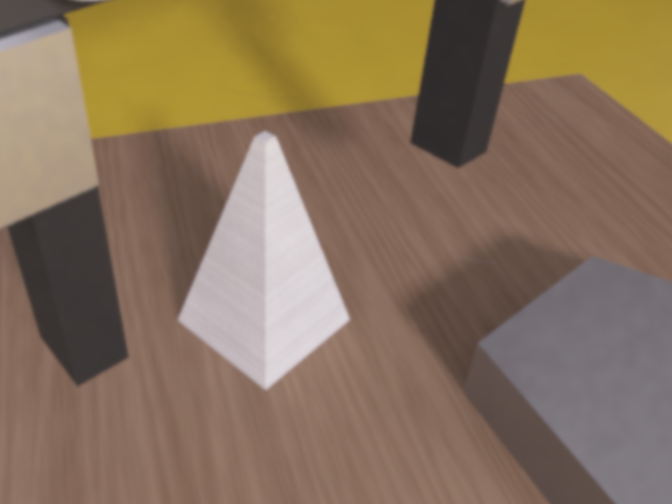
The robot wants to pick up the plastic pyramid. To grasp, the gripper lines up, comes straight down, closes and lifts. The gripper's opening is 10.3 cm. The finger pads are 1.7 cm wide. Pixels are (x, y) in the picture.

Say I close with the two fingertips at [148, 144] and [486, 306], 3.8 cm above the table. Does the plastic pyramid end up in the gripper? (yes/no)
yes
